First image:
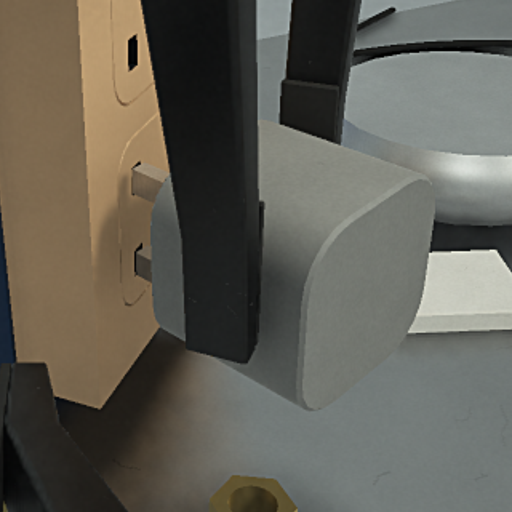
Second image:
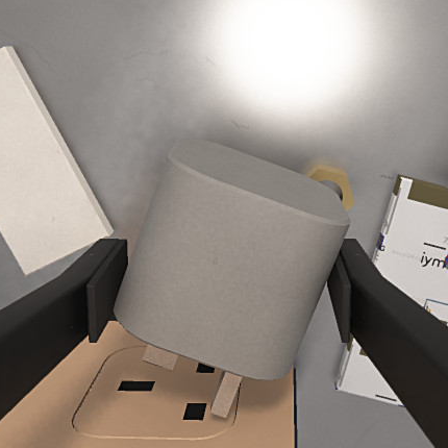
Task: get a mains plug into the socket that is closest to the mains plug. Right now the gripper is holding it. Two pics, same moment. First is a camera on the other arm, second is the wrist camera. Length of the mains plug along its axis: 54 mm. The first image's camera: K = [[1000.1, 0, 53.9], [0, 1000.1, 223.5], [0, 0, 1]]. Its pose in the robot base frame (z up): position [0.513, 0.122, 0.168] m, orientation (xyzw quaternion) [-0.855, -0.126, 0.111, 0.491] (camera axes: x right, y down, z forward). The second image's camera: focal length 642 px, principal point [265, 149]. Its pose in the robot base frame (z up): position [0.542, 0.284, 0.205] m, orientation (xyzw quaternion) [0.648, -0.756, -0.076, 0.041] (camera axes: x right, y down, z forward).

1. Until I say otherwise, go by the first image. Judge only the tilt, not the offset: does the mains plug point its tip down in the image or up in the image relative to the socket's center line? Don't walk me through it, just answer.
up
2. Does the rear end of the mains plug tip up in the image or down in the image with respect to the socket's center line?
down
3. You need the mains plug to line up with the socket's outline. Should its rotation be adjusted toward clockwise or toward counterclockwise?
It should be adjusted toward clockwise.
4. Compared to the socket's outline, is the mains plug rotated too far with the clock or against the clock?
against
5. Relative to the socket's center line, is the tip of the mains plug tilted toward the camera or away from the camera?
away
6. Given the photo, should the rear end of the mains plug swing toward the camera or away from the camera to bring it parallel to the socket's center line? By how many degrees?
17 deg away
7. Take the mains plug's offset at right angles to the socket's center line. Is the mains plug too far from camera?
No
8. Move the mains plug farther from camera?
Yes
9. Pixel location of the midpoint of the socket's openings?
[153, 201]
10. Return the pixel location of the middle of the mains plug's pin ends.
[167, 203]
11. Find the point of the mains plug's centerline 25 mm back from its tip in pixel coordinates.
[252, 242]
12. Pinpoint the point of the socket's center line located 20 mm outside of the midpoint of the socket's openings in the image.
[232, 216]
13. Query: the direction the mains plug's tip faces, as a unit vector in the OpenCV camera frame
[-0.66, -0.35, 0.66]
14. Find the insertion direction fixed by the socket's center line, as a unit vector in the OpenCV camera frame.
[-0.88, -0.18, 0.44]
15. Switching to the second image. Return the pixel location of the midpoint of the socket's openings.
[164, 386]
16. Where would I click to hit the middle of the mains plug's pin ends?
[186, 372]
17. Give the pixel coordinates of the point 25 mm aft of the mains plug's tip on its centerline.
[219, 284]
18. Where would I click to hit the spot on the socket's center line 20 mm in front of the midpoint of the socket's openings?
[162, 314]
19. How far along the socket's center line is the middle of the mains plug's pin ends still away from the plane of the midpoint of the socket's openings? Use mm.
6.3 mm
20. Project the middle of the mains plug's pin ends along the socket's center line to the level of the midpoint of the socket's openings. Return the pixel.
[186, 395]
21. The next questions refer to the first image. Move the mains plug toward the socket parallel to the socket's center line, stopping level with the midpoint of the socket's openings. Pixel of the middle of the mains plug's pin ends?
[142, 198]
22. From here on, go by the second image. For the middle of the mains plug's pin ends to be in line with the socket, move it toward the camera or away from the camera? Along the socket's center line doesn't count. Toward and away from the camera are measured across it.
away
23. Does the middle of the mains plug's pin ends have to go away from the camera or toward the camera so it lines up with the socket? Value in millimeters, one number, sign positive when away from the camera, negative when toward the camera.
+5.2
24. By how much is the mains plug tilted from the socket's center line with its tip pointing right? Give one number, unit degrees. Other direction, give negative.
-20
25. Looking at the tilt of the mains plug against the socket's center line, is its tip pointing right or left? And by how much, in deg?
20 deg left
